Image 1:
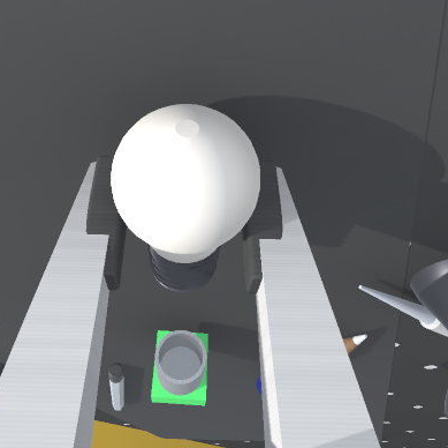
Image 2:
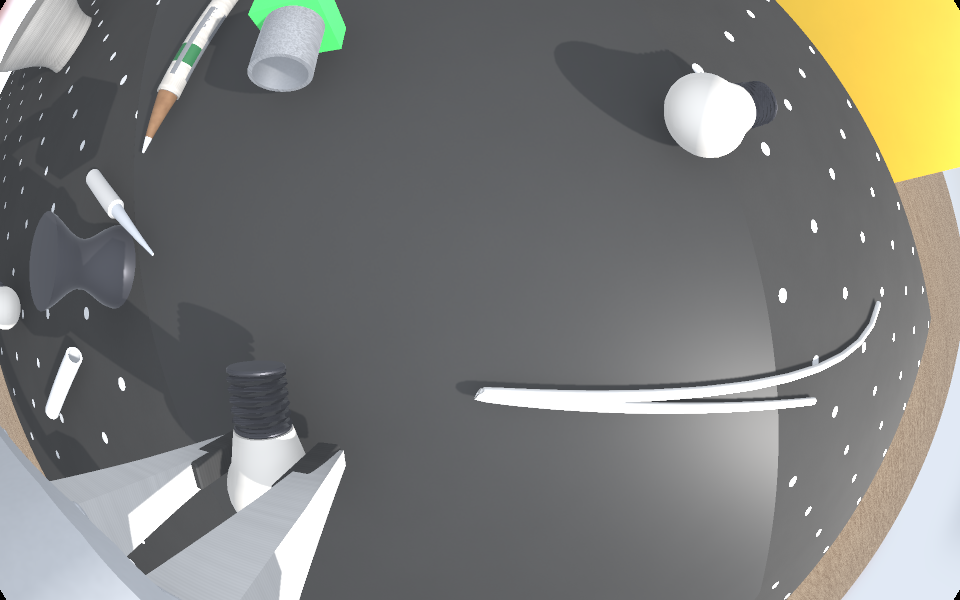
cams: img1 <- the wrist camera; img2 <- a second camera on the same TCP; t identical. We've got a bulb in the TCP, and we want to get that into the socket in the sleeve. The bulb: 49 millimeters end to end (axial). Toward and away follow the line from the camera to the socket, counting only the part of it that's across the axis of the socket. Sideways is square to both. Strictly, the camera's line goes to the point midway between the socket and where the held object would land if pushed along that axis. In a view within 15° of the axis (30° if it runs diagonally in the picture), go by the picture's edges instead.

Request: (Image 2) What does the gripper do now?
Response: It's lined up and straight, so guide it straight in.
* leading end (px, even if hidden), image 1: (183, 262)
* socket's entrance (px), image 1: (180, 356)
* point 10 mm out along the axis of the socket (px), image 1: (180, 348)
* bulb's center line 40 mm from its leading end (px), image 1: (186, 161)
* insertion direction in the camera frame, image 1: [-0.02, 0.62, 0.79]
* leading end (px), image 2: (255, 365)
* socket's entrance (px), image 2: (280, 74)
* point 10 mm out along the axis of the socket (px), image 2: (273, 102)
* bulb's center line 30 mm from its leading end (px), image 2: (271, 471)
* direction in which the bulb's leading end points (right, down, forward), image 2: [-0.01, -1.00, -0.01]
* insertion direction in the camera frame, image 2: [-0.01, -1.00, -0.01]
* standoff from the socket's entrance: 8.1 cm
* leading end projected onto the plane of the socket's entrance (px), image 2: (279, 73)
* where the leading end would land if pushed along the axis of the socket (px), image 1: (181, 356)

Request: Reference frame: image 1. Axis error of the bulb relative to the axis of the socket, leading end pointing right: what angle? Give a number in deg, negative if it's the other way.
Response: 0.0
